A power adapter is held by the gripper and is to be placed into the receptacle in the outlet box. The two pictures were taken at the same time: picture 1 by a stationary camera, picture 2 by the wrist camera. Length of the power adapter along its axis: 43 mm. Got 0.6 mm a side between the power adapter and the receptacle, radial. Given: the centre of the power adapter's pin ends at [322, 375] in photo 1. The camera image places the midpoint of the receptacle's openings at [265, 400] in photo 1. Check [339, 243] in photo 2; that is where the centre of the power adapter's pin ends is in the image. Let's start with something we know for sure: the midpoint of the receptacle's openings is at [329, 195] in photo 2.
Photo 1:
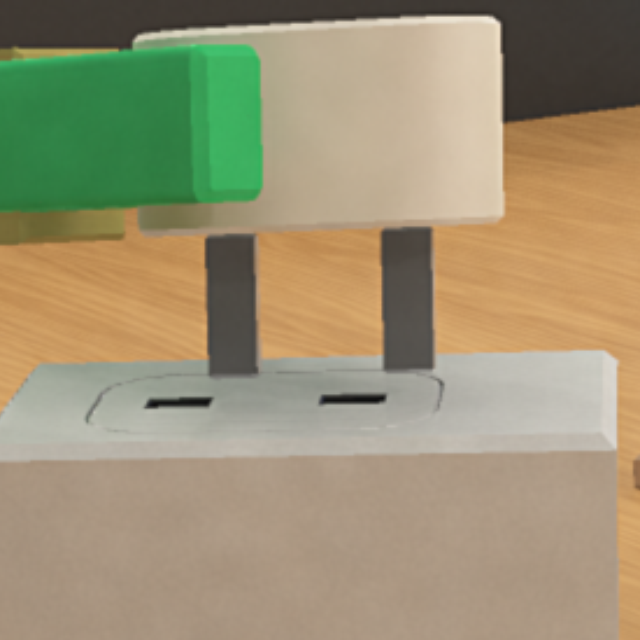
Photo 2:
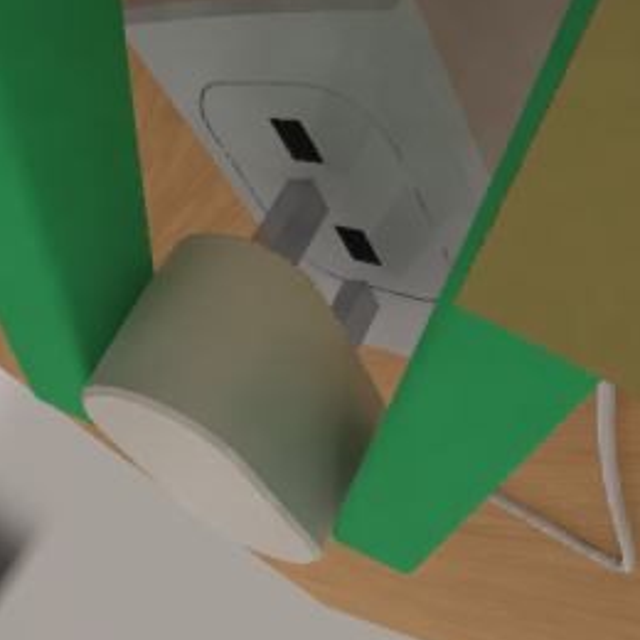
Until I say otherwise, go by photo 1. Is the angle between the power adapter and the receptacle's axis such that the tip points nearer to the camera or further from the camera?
Nearer

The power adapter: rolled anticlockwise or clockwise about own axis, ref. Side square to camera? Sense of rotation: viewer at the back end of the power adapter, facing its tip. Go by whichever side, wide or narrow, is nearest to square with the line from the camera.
Clockwise

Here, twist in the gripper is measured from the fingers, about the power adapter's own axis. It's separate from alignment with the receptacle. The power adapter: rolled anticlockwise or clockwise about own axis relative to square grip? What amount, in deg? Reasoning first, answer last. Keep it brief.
Across its tip, its midline runs from [210, 378] to [435, 372]
Square in the fingers, that would run from [234, 375] to [414, 375]
So it's rolled about 31° anticlockwise
Answer: Anticlockwise, 31°

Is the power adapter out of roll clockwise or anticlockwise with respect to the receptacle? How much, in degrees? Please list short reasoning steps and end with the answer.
Across its tip, its midline runs from [210, 378] to [435, 372]
Matched to the receptacle, that would run from [210, 378] to [435, 371]
So it's rolled about 2° clockwise
Answer: Clockwise, 2°

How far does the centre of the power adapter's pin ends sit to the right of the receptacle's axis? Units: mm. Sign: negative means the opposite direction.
7.2
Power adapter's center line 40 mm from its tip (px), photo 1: [314, 53]
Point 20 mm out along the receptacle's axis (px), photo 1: [260, 243]
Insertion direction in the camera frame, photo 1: [0.07, 0.96, 0.28]
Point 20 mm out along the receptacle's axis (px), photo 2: [252, 296]
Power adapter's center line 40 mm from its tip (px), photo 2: [216, 468]
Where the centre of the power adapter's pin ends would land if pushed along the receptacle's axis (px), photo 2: [349, 229]
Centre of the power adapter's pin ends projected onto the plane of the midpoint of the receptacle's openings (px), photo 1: [322, 399]

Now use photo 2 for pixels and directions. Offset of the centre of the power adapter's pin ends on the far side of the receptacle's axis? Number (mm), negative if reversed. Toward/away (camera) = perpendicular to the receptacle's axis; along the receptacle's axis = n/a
4.8

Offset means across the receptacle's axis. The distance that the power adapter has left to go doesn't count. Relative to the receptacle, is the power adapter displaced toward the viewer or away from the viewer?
Away from the viewer
